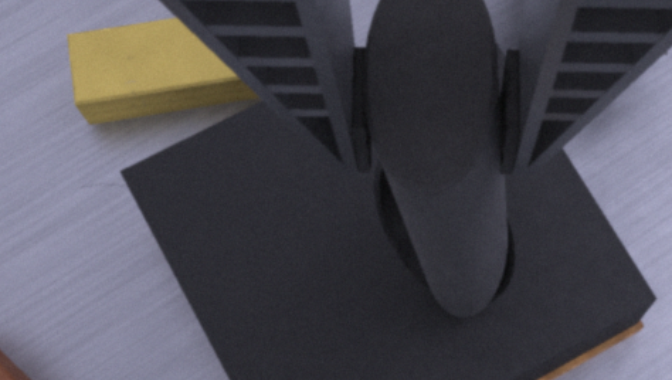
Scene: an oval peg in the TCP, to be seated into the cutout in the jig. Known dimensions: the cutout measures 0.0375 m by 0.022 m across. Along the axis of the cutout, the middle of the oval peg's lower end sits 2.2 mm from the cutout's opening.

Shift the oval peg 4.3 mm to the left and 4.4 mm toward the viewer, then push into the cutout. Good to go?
Not yet. That move goes the wrong way. Swing the oval peg's back end 4.7° to the right and 3.0° away from the viewer, pivoting on its lower end. Roll it 29.7° anticlockwise, as seen from its back end. Move the oval peg 4.3 mm to the left and 4.4 mm away from the viewer. Then push it straight in.
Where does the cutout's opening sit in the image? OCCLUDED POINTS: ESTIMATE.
[444, 219]
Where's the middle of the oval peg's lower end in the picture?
[464, 237]
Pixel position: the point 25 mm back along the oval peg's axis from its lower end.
[456, 199]
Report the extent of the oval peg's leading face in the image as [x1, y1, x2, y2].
[424, 164, 503, 312]
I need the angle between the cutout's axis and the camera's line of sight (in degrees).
19.2°
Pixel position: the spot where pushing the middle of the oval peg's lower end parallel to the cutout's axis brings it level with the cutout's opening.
[463, 241]
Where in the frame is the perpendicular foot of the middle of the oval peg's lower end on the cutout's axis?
[444, 215]
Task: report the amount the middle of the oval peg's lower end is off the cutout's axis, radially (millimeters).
6.1 mm
